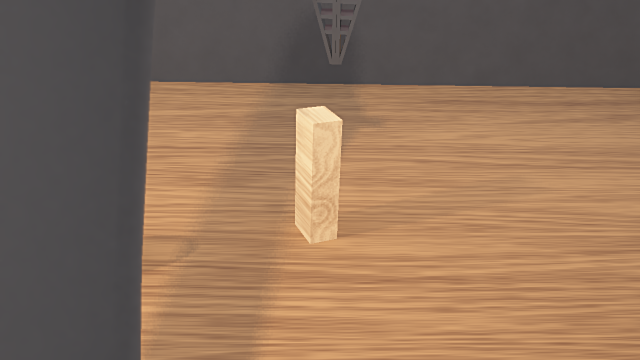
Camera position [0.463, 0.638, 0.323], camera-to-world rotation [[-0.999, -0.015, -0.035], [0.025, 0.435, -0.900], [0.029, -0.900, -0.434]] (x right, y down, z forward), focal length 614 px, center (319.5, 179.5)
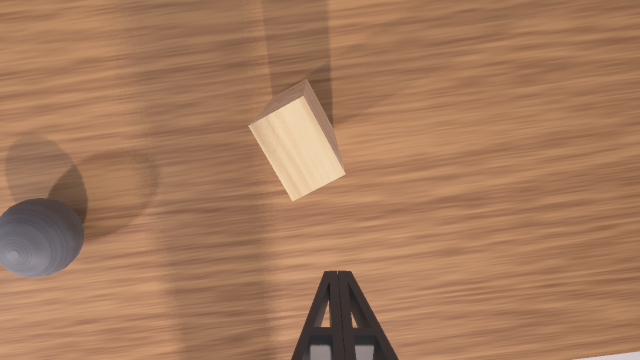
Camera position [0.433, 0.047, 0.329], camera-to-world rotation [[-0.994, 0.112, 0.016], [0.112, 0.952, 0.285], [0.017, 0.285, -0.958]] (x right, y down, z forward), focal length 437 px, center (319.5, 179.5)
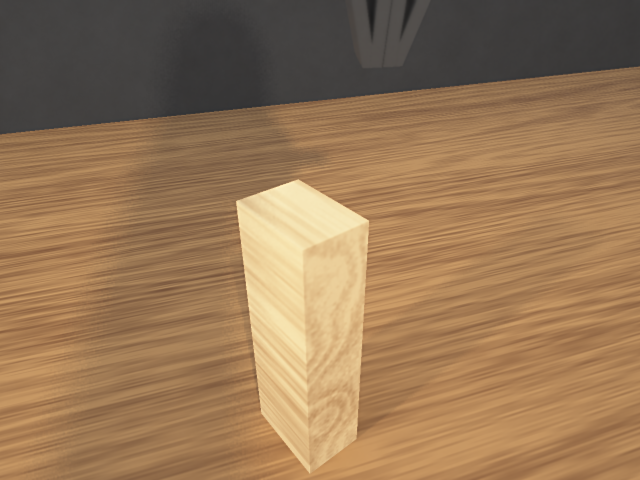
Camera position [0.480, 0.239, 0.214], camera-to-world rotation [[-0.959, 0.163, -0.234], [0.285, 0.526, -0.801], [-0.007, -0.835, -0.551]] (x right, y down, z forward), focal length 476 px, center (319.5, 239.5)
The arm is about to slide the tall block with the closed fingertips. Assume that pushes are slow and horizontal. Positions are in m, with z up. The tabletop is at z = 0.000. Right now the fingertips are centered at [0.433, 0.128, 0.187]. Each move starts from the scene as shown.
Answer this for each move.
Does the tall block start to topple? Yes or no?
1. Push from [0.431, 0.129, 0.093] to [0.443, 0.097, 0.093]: Yes
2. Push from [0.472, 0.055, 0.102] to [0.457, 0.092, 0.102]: Yes
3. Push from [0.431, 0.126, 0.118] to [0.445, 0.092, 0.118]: Yes
